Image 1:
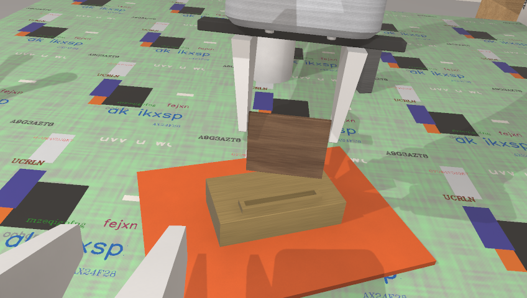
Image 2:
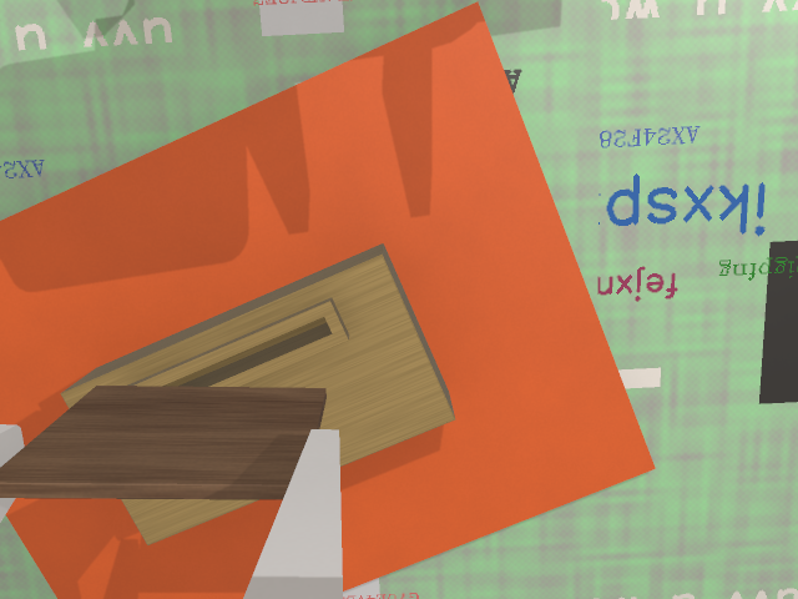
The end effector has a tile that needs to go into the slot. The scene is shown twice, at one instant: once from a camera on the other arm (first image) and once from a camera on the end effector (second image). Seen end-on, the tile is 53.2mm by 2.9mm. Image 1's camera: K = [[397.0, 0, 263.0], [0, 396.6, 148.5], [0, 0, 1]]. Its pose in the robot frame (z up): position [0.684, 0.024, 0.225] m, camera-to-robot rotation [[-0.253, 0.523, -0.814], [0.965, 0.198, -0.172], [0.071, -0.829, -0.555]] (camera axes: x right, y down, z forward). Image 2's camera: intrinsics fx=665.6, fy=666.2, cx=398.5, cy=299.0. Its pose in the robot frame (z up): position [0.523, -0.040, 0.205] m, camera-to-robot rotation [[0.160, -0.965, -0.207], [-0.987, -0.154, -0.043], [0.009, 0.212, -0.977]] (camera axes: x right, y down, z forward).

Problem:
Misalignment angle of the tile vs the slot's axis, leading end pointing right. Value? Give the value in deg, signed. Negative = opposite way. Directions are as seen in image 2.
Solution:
-0.7
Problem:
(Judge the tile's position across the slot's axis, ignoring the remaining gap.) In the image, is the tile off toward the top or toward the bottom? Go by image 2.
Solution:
Top
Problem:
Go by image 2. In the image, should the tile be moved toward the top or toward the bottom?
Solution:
Bottom
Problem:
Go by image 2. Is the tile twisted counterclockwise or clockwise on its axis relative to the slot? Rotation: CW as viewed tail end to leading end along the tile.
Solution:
Clockwise
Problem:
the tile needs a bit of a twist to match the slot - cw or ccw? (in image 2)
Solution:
ccw
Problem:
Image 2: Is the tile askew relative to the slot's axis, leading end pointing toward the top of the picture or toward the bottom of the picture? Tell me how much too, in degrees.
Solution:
1.2° up
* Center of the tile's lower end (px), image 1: (283, 173)
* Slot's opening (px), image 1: (281, 197)
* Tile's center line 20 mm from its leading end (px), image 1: (286, 149)
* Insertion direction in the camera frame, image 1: [-0.07, 0.83, 0.56]
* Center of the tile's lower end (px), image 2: (212, 392)
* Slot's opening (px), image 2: (234, 365)
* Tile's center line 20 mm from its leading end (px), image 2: (187, 428)
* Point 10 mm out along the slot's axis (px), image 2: (225, 377)
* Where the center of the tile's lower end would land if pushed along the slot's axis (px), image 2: (235, 362)
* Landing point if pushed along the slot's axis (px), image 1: (280, 198)
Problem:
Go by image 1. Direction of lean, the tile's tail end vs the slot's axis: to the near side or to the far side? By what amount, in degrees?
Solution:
1.2° to the far side
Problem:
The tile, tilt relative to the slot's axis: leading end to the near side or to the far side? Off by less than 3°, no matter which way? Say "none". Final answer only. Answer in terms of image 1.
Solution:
none
